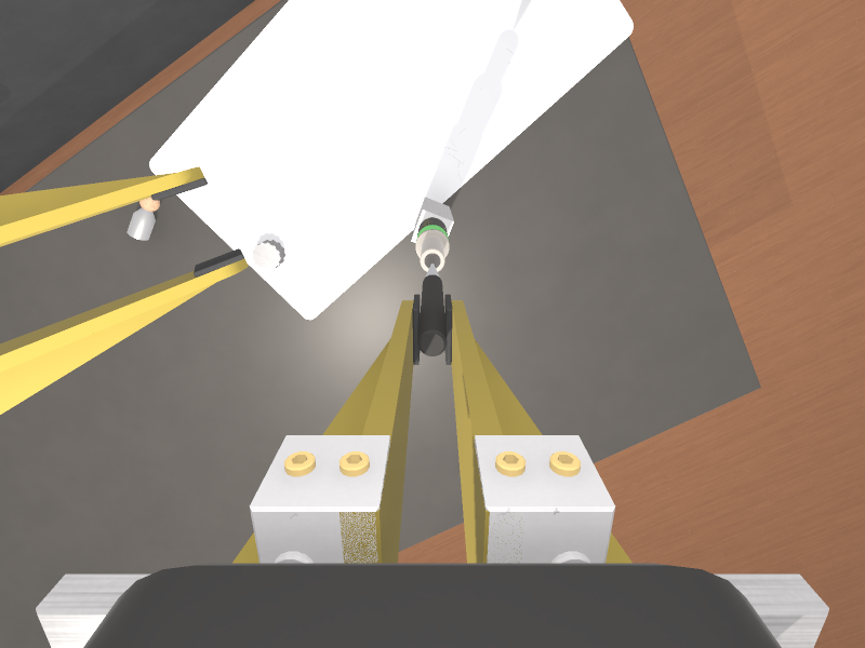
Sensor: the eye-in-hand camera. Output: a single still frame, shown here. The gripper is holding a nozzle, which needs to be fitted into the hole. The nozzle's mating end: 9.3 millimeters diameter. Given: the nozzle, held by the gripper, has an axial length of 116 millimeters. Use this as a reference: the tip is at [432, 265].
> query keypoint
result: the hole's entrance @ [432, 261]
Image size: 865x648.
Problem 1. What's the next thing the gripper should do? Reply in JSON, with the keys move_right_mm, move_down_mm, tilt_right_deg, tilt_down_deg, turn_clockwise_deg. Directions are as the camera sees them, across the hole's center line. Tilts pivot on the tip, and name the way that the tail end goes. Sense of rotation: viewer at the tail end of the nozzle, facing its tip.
{"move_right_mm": 0.0, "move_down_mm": 0.0, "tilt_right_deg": 0, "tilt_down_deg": 0, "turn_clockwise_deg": 0}
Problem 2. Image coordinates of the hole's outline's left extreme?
[424, 261]
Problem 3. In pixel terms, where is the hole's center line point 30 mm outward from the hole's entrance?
[432, 273]
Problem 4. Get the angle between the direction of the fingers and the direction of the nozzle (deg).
0 degrees
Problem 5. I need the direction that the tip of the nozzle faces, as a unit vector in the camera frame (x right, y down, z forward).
[0.00, -0.35, 0.94]
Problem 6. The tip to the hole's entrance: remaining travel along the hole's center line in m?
Hard to tell when looking along the axis: about 0.0000 to 0.0240 m. A side view would settle it.
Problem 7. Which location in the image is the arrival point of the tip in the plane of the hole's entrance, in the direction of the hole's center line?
[432, 261]
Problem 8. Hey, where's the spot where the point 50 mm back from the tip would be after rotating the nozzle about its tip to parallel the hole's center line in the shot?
[432, 289]
